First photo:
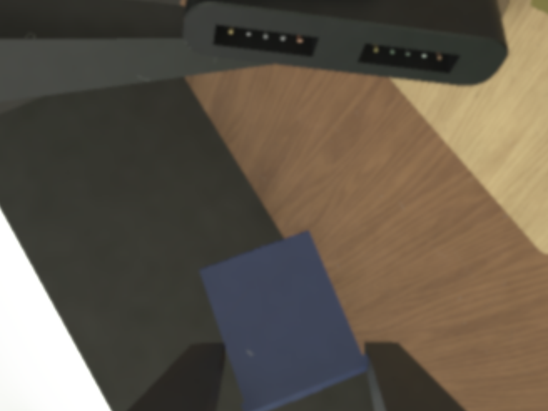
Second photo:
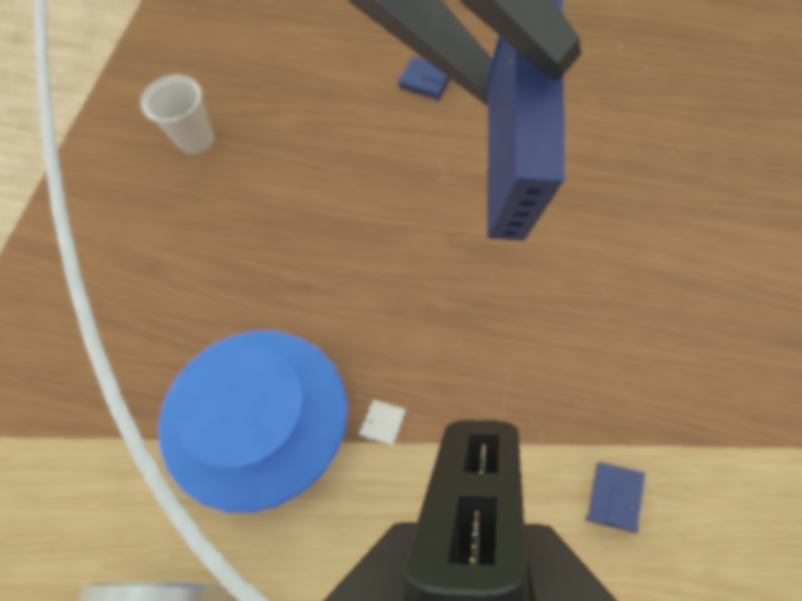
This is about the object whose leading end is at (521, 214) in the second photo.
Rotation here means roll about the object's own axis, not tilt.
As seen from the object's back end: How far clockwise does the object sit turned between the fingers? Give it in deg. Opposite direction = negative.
+1
